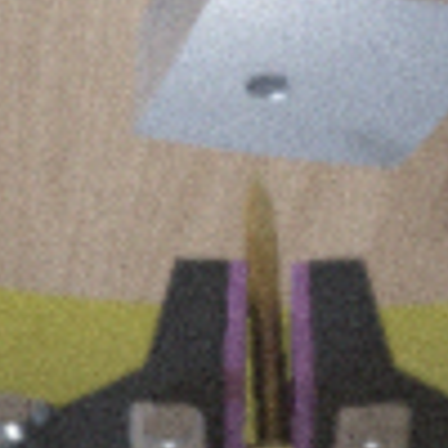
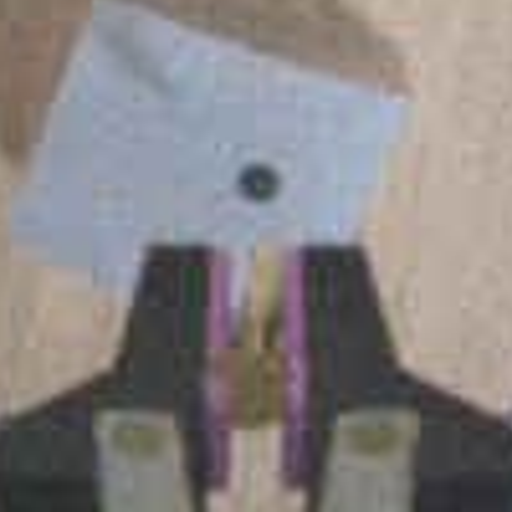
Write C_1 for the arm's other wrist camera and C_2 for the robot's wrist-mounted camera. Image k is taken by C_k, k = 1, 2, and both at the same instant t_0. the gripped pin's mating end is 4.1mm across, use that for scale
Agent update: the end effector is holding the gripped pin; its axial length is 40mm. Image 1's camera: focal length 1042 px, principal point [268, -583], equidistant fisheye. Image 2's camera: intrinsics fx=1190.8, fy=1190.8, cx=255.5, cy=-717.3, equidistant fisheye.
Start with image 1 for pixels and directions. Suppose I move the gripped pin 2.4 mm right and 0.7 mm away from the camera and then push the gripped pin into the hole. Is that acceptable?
Not yet. Swing the gripped pin's tail end 4° toward the camera, pivoting on its leading end. Then make that move, and slide it straight in.
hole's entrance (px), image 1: [268, 87]
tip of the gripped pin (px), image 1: [256, 169]
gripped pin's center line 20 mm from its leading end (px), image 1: [264, 304]
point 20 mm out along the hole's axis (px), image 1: [277, 206]
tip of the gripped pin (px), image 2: [270, 233]
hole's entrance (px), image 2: [257, 184]
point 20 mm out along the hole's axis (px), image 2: [246, 249]
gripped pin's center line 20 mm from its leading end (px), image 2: [260, 302]
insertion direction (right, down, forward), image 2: [0.06, 0.32, 0.95]
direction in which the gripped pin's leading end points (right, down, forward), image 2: [0.06, 0.38, 0.92]
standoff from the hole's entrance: 14.3 mm
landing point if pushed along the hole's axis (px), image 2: [276, 188]
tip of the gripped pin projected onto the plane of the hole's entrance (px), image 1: [250, 85]
